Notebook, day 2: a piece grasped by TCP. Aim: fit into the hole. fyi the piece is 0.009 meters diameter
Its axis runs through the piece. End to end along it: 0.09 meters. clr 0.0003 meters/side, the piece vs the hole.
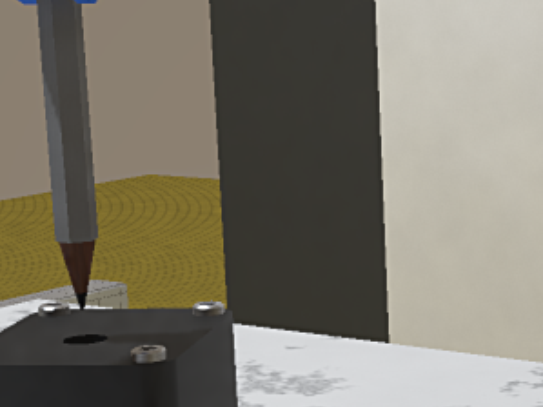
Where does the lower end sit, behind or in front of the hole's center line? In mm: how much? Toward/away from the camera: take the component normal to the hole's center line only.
behind, 0.1 mm
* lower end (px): [82, 309]
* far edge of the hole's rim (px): [84, 334]
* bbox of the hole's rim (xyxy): [61, 334, 108, 344]
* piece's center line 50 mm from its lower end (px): [64, 69]
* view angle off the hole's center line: 78 deg
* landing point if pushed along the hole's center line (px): [84, 339]
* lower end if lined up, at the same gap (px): [82, 309]
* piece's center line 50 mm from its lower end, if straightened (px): [64, 69]
